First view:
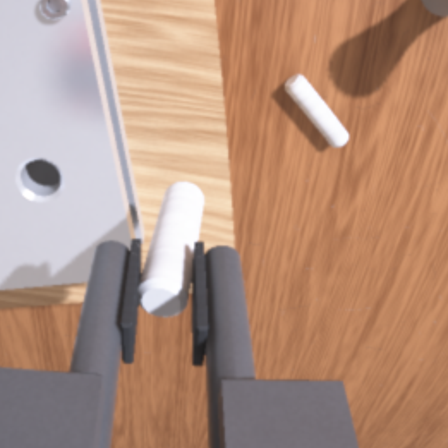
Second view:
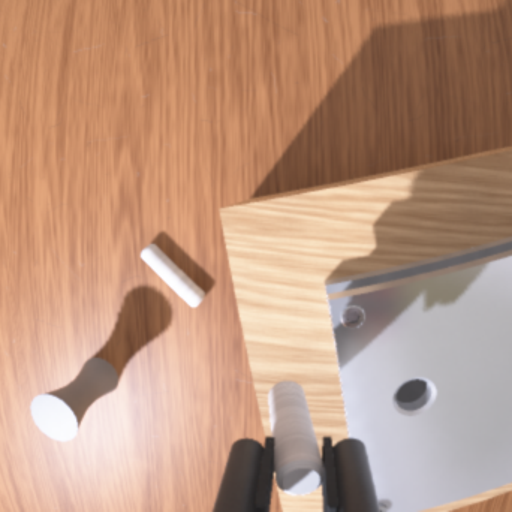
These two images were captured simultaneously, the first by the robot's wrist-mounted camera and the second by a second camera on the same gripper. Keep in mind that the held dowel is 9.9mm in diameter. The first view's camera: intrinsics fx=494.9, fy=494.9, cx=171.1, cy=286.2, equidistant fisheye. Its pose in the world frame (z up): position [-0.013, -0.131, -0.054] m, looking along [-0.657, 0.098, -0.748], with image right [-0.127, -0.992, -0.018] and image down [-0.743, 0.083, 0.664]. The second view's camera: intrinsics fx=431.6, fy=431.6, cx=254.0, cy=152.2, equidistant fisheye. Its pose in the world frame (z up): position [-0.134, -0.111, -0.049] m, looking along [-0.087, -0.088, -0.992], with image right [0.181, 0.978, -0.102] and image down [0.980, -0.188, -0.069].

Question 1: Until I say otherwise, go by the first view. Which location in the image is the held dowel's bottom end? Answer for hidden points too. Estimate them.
[184, 196]
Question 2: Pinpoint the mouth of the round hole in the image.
[39, 180]
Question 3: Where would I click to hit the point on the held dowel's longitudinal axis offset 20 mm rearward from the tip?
[174, 243]
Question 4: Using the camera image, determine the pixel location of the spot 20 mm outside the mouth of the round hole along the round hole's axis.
[19, 225]
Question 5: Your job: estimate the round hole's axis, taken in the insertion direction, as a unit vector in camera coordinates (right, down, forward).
[0.02, -0.66, 0.75]
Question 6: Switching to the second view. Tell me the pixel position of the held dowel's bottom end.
[286, 394]
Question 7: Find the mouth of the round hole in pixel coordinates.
[414, 396]
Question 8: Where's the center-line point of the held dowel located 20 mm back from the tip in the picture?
[292, 432]
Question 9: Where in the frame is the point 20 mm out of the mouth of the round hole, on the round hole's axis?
[433, 432]
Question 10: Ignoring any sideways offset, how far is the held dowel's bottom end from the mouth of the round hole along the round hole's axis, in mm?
1 mm
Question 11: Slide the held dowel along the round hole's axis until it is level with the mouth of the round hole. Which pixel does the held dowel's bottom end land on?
[286, 393]
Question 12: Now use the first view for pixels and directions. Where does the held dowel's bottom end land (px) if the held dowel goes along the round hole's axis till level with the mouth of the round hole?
[184, 195]
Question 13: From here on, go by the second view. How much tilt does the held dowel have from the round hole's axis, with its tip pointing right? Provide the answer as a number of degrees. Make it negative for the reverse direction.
-6
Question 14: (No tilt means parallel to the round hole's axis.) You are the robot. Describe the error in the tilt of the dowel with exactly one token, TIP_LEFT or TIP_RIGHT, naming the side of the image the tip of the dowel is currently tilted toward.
TIP_LEFT
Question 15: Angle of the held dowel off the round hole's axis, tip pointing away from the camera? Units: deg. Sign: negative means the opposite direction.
-2
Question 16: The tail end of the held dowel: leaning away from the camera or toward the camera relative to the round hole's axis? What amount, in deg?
away, 2°
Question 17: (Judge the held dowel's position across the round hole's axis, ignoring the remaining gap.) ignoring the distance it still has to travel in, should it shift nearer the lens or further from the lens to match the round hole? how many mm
further from the lens, 12 mm
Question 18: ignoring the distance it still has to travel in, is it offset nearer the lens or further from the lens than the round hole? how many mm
nearer the lens, 12 mm
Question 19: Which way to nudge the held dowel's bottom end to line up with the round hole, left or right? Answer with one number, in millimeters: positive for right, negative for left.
35
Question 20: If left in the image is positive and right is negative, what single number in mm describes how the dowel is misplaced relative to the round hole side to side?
+35 mm
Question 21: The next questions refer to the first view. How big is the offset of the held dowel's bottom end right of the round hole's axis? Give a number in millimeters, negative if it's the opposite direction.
36
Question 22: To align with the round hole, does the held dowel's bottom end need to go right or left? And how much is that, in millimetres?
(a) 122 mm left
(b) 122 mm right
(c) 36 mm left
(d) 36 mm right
c
